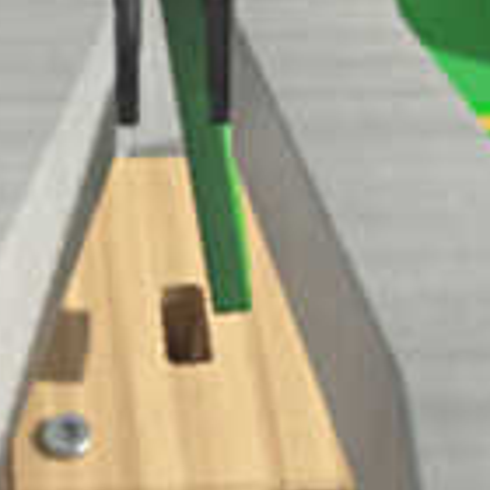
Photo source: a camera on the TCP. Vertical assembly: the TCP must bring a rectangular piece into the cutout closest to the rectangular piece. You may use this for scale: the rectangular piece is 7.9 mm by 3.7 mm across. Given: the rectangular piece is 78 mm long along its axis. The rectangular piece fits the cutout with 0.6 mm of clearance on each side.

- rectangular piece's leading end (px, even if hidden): (231, 281)
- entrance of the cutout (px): (185, 323)
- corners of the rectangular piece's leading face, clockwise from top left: (215, 252), (244, 250), (247, 312), (217, 315)
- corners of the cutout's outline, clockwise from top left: (157, 284), (203, 283), (214, 364), (166, 365)
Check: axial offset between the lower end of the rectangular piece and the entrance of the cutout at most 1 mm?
no
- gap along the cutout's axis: 12 mm
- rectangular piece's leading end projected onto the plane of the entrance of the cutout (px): (213, 358)
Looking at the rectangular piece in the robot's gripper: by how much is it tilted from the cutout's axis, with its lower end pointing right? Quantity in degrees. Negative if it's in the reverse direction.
15
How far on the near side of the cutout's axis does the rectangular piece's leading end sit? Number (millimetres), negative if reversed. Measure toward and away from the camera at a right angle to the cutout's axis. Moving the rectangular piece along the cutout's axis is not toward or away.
3
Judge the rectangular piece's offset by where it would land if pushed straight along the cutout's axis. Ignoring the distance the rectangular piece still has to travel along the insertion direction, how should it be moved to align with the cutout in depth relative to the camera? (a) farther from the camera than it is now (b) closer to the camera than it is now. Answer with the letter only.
a
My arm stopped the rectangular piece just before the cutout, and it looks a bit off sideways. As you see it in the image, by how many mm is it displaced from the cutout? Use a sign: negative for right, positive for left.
-3 mm
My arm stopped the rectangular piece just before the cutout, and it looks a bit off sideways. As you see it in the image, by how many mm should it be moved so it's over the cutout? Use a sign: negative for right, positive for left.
+3 mm
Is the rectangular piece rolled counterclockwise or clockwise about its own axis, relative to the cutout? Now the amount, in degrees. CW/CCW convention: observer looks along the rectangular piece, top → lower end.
6 deg clockwise
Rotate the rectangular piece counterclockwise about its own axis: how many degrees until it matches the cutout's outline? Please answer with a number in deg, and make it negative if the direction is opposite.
6
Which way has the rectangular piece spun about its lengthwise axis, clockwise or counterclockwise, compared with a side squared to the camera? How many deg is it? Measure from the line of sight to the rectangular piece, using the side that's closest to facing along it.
6 deg clockwise
